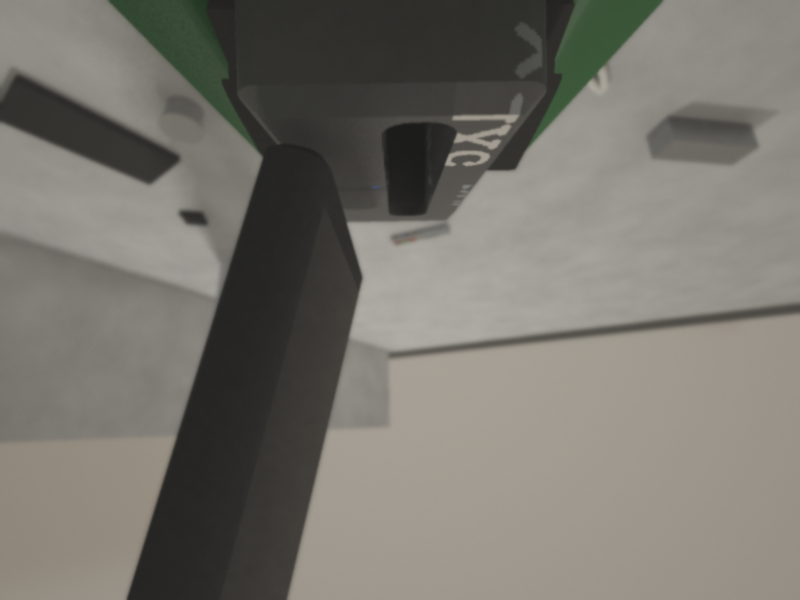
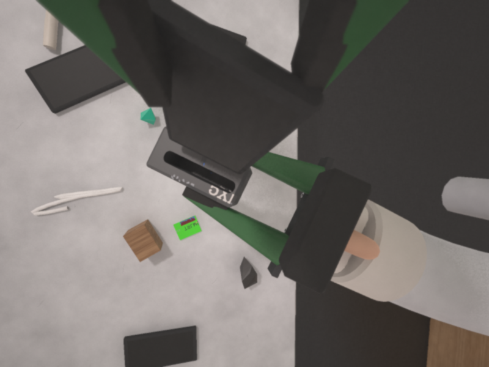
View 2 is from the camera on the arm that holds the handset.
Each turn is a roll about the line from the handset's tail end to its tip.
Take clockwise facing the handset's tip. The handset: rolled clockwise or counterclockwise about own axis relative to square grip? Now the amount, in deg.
counterclockwise, 27°
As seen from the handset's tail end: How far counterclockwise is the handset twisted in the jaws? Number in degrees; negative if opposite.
-27
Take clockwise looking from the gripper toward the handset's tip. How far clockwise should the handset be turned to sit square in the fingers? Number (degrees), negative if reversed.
-27
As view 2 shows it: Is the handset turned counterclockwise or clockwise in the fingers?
clockwise
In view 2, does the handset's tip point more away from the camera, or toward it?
away
